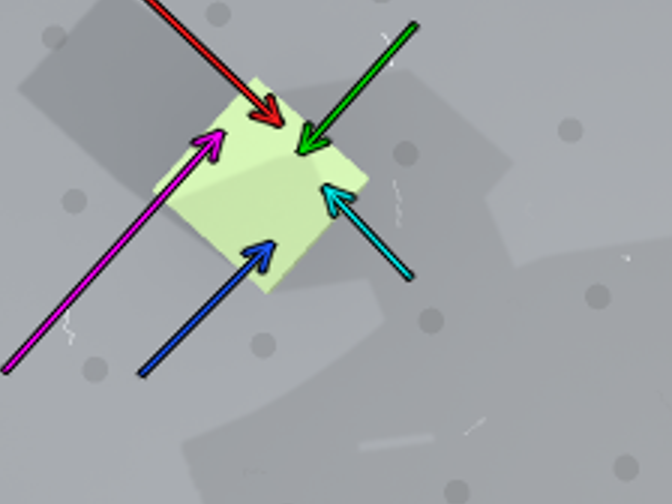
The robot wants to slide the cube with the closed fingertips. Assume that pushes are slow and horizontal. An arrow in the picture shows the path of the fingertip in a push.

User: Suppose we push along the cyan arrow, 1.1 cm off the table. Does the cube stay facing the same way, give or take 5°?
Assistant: No.
